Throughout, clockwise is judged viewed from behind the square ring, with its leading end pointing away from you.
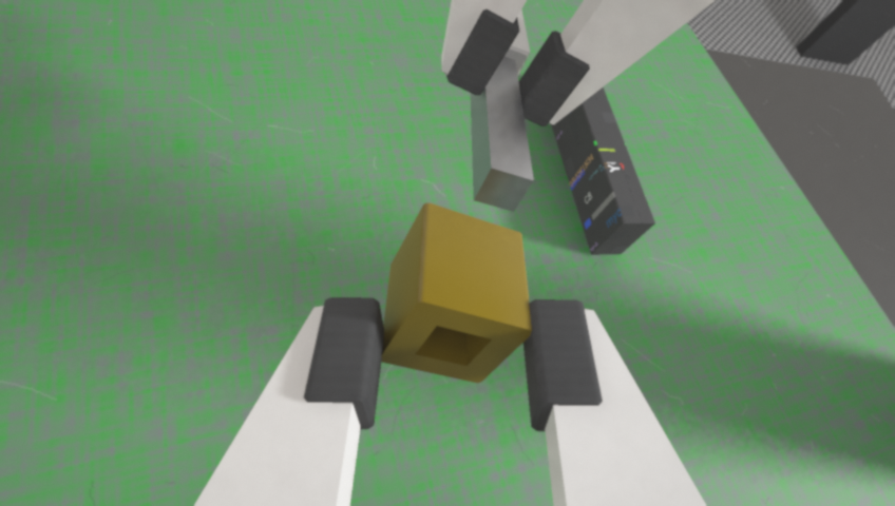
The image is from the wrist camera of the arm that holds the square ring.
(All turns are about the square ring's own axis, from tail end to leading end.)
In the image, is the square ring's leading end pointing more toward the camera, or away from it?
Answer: Away

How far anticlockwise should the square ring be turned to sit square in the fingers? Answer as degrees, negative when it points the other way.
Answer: 24
